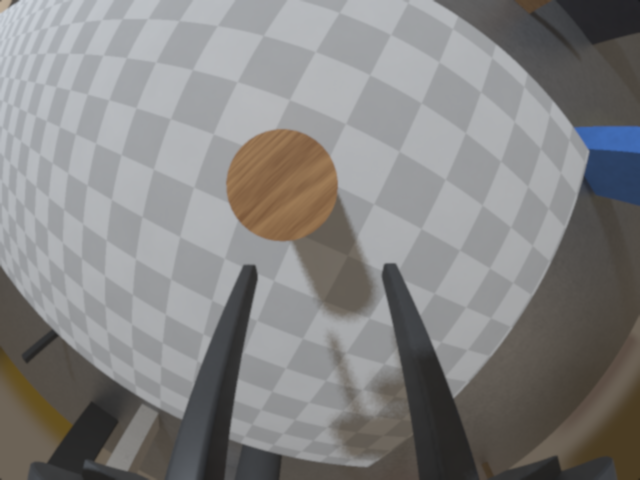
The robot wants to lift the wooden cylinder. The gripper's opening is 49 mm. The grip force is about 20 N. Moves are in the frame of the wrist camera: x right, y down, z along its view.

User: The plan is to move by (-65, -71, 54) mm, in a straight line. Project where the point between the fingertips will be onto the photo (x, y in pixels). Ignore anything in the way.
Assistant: (222, 150)

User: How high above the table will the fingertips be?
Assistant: 9 mm

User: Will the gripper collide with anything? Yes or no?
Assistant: Yes
